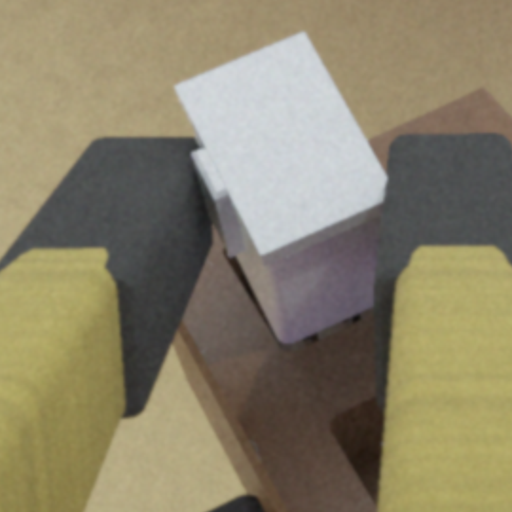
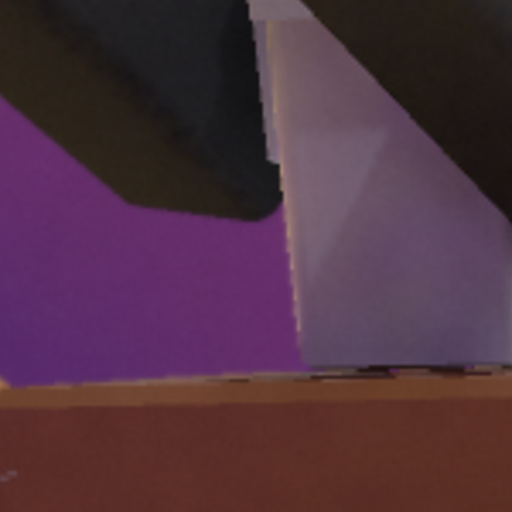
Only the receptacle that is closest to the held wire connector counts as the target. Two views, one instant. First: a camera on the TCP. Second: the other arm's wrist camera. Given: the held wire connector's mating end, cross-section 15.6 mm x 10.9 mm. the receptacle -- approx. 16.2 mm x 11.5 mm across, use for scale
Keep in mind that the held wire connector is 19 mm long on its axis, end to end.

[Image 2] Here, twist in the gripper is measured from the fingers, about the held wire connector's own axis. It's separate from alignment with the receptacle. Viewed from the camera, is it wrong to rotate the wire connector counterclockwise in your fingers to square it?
Yes
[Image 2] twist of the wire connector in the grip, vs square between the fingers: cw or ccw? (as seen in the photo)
ccw
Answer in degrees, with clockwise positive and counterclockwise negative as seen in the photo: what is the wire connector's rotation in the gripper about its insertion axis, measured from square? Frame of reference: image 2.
-27°
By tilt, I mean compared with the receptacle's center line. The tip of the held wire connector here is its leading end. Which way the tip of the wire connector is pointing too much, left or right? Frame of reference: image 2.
It points too much to the right.
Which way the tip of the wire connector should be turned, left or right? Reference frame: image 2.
It should be turned to the left.
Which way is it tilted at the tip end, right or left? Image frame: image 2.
right
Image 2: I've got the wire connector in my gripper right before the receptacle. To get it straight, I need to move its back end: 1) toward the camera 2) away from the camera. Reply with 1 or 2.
2
